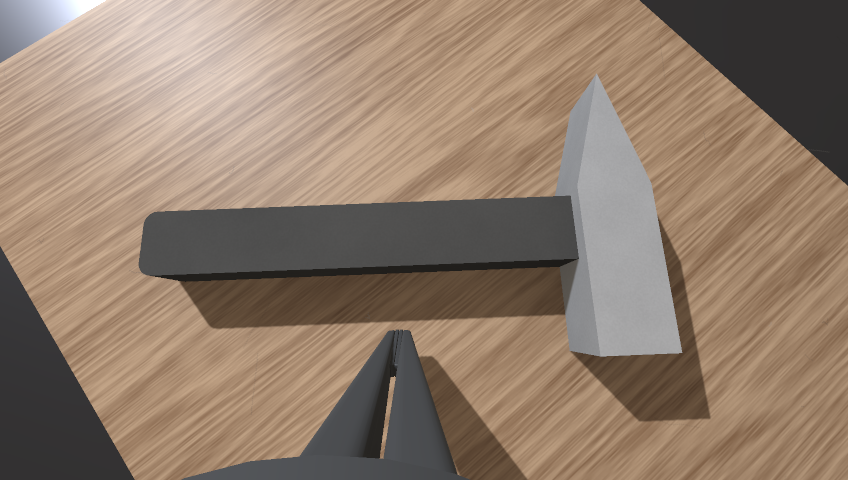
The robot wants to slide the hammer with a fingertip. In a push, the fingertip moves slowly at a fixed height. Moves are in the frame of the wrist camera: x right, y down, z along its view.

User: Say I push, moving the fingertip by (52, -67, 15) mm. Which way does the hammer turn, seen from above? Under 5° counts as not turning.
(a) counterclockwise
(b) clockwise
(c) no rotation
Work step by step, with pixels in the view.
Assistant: The push goes from (399, 334) to (524, 168).
In the view, it goes mostly up.
The center of mass is at (581, 238).
The push's line passes left of the center of mass.
Pushing up, left of the center of mass, turns it clockwise.
Answer: b
